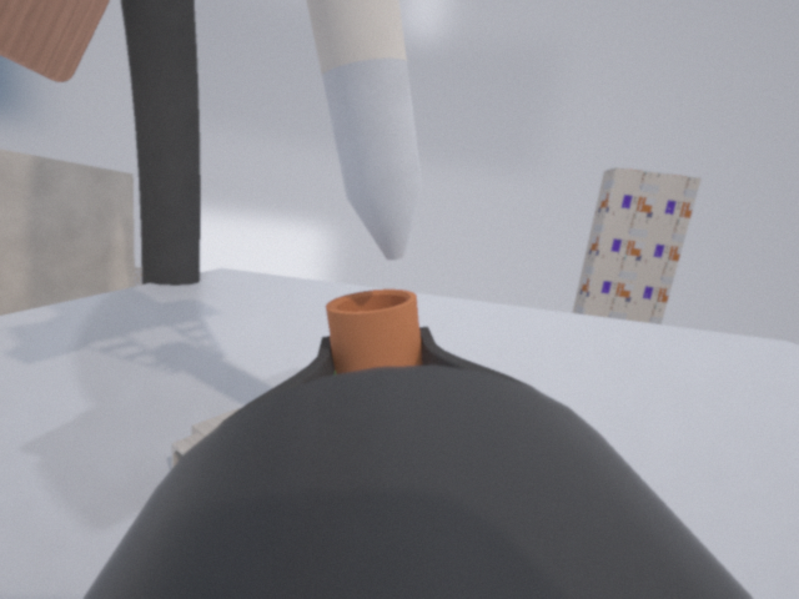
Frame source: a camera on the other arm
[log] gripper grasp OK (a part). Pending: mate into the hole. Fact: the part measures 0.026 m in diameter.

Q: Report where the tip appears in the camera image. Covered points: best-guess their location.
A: [395, 257]
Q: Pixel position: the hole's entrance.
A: [371, 300]
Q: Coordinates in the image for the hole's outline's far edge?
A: [371, 292]
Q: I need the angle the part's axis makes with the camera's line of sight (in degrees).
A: 75°
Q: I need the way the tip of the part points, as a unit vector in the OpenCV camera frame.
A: [0.15, 0.92, 0.36]
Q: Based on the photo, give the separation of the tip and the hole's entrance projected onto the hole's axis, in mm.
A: 15 mm
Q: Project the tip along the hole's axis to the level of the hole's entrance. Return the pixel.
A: [399, 297]
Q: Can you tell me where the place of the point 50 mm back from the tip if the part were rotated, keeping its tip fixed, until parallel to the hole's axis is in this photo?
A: [380, 105]
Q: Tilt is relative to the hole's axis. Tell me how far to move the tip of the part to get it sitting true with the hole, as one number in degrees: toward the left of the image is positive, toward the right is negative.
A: 4°
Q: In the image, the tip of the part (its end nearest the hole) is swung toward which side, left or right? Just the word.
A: right
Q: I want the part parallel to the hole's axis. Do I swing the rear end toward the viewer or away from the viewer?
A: away
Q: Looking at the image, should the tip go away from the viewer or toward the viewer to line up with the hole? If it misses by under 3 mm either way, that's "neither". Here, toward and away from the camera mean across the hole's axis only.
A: neither
